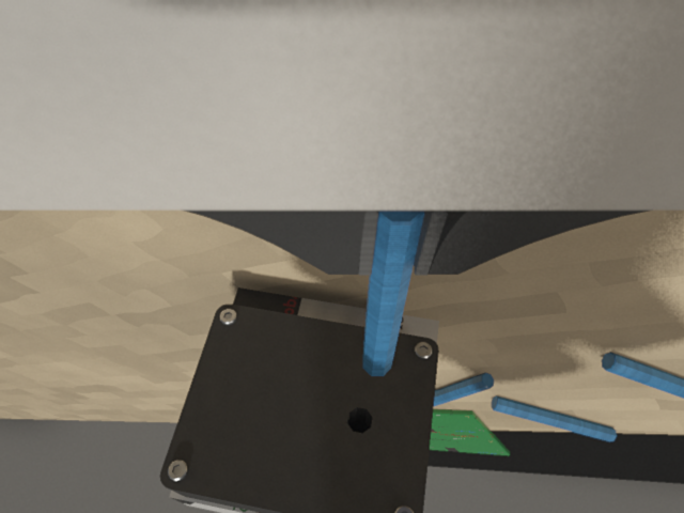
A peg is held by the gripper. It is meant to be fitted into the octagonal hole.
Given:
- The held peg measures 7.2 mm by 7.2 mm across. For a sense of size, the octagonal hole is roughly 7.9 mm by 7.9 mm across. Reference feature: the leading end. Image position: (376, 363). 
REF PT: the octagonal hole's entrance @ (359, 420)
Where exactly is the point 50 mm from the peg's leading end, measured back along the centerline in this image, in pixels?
(390, 266)
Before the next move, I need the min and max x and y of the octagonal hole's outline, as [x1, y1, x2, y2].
[347, 407, 372, 433]
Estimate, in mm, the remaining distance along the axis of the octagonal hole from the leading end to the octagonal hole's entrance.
Hard to tell from nearly end-on: roughly 33 to 52 mm. A side view would help.
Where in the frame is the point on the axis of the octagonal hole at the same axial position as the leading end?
(363, 377)
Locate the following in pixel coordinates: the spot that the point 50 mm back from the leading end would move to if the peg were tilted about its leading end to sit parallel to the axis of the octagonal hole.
(390, 266)
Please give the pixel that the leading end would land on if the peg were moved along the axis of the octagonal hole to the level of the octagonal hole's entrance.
(370, 408)
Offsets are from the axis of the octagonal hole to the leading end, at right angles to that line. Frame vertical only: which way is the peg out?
Toward the top
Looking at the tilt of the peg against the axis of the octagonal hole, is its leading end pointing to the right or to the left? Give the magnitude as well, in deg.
0°
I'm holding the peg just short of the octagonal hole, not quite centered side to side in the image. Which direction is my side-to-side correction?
Leftward.
